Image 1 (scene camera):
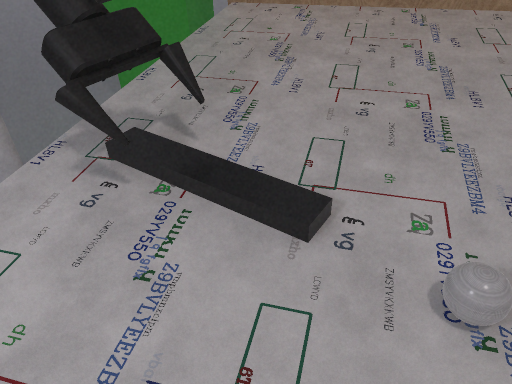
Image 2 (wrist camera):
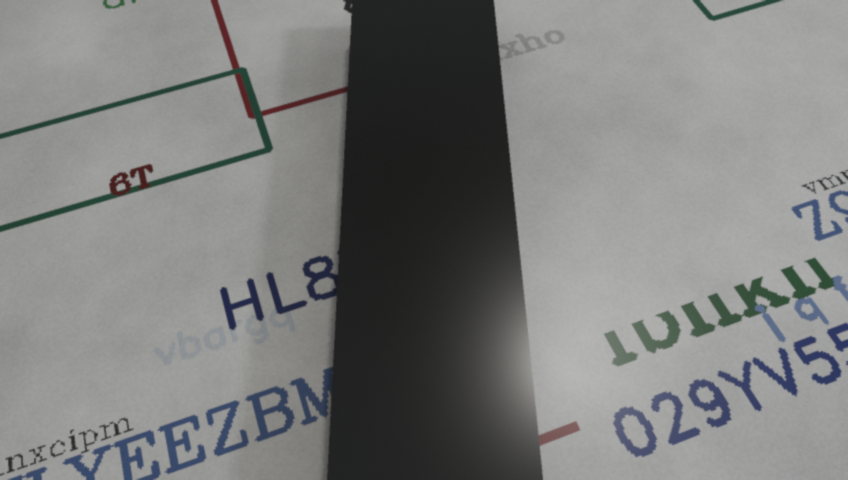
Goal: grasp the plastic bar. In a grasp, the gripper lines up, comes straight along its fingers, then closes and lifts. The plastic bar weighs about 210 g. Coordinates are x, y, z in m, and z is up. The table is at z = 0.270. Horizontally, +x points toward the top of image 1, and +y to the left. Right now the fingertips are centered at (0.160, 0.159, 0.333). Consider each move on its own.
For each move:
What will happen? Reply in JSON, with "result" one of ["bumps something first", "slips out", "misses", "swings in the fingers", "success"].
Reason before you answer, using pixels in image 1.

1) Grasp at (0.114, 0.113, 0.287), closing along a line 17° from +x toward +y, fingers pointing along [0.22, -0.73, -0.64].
Open fingertips: (205, 158) and (227, 216)
Their height above the table: 0.017 m
Way in: a finger hits the plastic bar at (198, 157).
Answer: {"result": "bumps something first"}

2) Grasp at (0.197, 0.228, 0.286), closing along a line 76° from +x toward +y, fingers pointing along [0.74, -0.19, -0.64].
Open fingertips: (82, 140) and (159, 149)
Their height above the table: 0.016 m
Way in: a finger hits the plastic bar at (156, 150).
Answer: {"result": "bumps something first"}

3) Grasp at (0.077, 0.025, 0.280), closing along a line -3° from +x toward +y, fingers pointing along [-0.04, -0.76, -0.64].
Open fingertips: (311, 252) and (306, 181)
Their height above the table: 0.010 m
Way in: clear.
The fingers overlap it by 0.019 m from their tips.
Width at the pads: 0.059 m
Once gripped, the pads press on it about 20° from head-on.
Weight: about 210 g
Center of mass: (207, 175)
That's more twist than the pads can resist.
Answer: {"result": "swings in the fingers"}

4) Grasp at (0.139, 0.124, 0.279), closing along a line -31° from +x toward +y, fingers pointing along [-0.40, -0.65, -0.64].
Open fingertips: (175, 203) and (233, 154)
Their height above the table: 0.009 m
Way in: clear.
The fingers overlap it by 0.021 m from their tips.
Width at the pads: 0.044 m
Once gripped, the pads press on it head-on.
Weight: about 210 g
Center of mass: (207, 175)
The pads can hold that.
Answer: {"result": "success"}

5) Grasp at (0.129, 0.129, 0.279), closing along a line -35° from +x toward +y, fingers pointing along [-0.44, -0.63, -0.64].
Open fingertips: (165, 209) and (230, 160)
Their height above the table: 0.009 m
Way in: clear.
The fingers overlap it by 0.021 m from their tips.
Width at the pads: 0.043 m
Once gripped, the pads press on it head-on.
Weight: about 210 g
Center of mass: (207, 175)
The pads can hold that.
Answer: {"result": "success"}

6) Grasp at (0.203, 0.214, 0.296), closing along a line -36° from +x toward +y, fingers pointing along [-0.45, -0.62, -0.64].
Open fingertips: (95, 153) and (163, 117)
Their height above the table: 0.026 m
Way in: clear.
Between the pads: nothing. They close 0.005 m to the side of it.
Answer: {"result": "misses"}
